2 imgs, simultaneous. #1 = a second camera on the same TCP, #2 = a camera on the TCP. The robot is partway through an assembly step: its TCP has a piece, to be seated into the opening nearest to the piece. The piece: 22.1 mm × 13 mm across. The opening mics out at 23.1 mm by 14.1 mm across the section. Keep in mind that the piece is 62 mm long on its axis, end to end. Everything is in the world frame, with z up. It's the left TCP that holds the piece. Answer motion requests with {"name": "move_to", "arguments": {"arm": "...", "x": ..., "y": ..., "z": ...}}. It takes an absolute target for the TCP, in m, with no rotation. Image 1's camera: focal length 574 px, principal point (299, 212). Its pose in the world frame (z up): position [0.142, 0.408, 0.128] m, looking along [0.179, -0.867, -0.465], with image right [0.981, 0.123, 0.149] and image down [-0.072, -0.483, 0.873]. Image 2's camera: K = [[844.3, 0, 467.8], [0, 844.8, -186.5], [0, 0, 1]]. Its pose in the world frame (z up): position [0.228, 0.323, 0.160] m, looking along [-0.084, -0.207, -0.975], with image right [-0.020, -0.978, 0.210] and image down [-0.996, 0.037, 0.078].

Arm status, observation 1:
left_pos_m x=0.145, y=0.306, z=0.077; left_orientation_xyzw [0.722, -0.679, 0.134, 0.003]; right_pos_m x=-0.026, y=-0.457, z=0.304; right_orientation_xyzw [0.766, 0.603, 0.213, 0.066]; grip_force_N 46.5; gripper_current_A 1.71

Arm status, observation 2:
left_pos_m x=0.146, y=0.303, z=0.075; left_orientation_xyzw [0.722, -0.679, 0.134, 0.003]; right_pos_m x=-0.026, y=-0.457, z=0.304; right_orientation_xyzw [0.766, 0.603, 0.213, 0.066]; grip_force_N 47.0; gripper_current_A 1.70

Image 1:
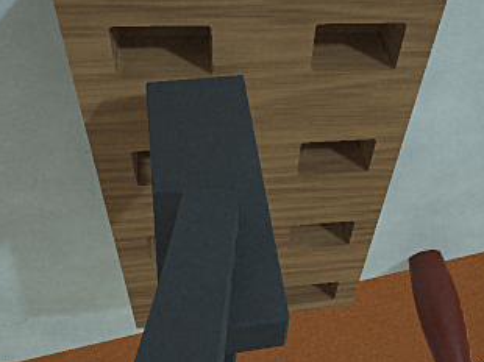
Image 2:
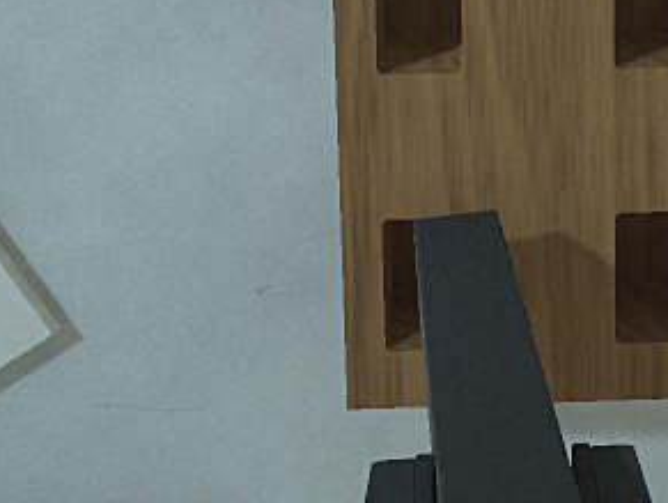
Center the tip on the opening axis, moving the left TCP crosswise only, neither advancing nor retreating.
{"name": "move_to", "arguments": {"arm": "left", "x": 0.139, "y": 0.309, "z": 0.074}}
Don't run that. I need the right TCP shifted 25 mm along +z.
{"name": "move_to", "arguments": {"arm": "right", "x": -0.026, "y": -0.457, "z": 0.329}}
